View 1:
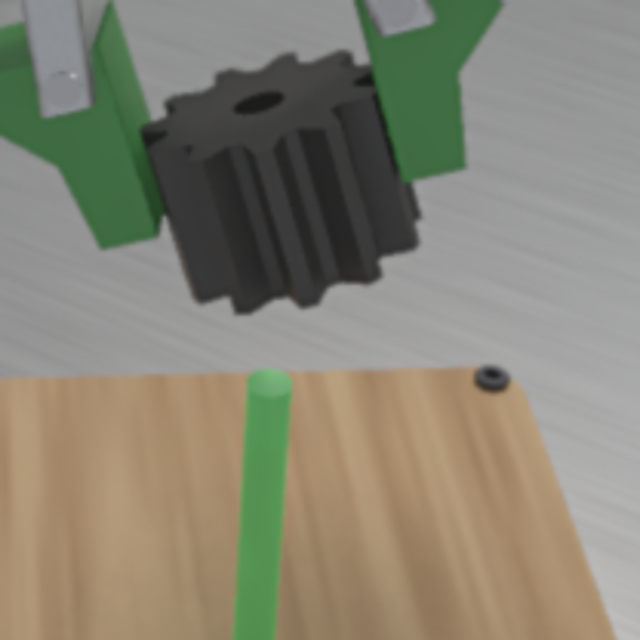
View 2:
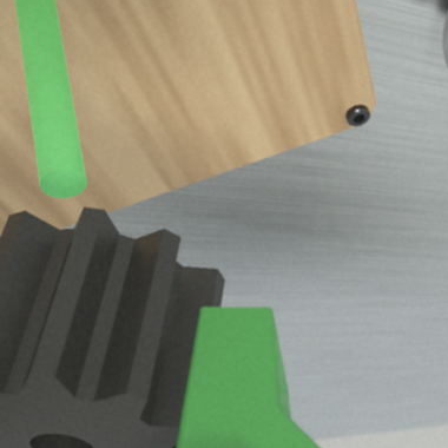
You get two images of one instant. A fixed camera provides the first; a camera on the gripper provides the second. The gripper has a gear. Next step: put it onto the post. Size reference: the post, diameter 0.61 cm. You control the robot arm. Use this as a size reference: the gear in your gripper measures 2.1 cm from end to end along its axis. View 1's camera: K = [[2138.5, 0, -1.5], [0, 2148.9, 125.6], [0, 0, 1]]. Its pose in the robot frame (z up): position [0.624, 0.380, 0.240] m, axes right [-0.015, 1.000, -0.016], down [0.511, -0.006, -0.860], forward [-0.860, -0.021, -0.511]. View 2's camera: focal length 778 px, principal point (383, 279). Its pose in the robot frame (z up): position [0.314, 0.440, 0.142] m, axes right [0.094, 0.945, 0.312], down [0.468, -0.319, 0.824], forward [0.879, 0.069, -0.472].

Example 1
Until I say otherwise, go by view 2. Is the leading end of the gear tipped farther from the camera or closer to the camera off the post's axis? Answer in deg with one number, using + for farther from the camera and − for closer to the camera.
4
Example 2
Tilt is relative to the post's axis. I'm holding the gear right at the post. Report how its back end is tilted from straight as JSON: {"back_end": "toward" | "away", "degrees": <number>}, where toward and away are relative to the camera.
{"back_end": "toward", "degrees": 4}
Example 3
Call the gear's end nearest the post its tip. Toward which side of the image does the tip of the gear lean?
Right
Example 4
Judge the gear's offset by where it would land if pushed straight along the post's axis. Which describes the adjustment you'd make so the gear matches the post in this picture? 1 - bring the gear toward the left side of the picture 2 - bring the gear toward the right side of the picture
1
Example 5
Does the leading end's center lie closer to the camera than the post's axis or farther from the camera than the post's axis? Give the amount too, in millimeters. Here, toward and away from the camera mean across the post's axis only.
Closer, 2 mm
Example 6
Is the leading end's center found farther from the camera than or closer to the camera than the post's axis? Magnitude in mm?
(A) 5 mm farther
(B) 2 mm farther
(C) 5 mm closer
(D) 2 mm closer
D
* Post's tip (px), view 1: (269, 382)
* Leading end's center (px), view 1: (303, 253)
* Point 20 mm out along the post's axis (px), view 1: (277, 256)
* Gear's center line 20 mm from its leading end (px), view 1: (261, 112)
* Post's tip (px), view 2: (63, 183)
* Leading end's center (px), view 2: (105, 291)
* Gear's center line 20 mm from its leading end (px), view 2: (65, 437)
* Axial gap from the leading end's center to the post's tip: 20 mm
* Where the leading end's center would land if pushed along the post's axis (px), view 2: (84, 171)
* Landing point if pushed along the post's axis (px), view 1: (294, 377)
